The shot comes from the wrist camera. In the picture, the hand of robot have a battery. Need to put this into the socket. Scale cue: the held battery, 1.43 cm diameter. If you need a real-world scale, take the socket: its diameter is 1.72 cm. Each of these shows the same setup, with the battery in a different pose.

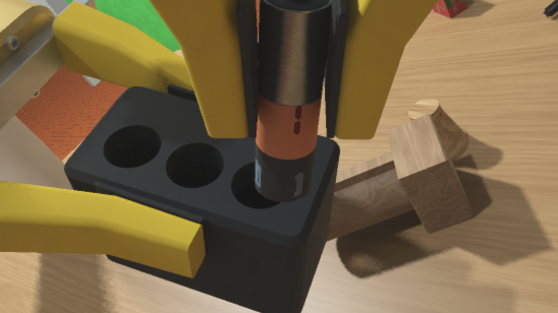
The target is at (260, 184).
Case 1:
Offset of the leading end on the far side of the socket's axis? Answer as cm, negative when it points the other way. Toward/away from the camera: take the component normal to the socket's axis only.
-1.2

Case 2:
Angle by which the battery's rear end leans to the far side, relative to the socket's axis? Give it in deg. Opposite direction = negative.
+11

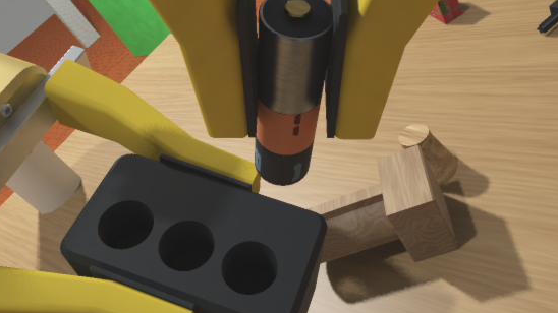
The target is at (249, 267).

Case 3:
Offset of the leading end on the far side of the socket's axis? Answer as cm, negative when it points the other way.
+1.3

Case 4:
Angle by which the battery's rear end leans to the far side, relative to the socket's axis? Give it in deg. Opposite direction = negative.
0

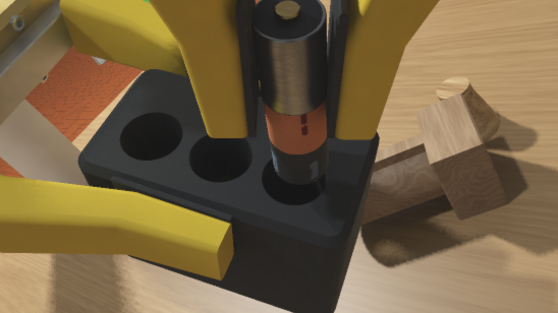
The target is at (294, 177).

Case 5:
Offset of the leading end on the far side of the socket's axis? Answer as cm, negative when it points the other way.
+0.3

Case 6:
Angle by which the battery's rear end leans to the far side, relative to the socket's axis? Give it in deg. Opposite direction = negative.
-3

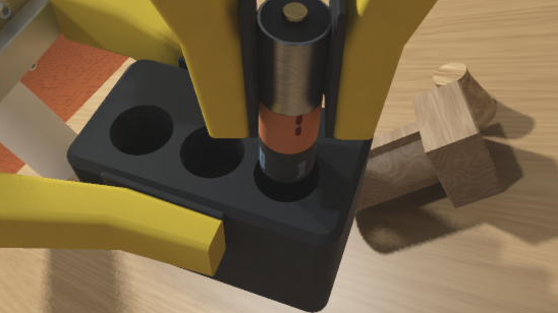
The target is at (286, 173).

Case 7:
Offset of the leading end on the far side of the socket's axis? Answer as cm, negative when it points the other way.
+0.4

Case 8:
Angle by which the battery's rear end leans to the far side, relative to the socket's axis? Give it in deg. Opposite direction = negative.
-2

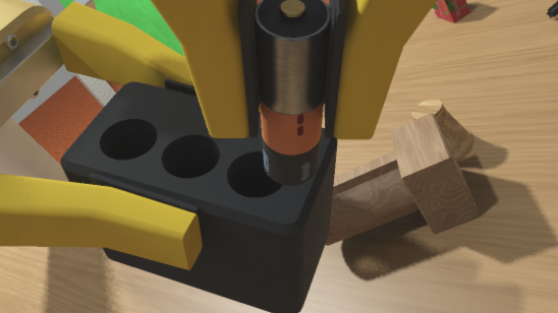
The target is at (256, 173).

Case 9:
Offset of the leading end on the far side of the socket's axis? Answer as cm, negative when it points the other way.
-0.7

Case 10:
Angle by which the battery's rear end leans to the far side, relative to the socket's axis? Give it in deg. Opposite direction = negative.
-7

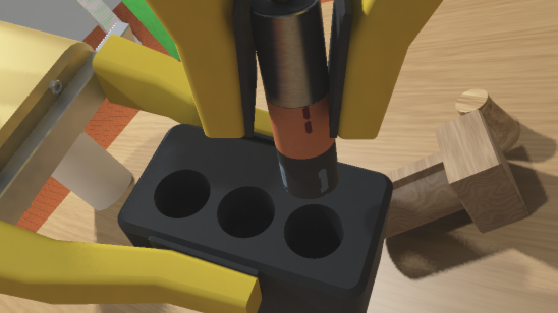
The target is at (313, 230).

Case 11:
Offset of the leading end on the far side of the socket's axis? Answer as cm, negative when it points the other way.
+0.4

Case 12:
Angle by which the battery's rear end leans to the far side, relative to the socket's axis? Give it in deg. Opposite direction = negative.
+13
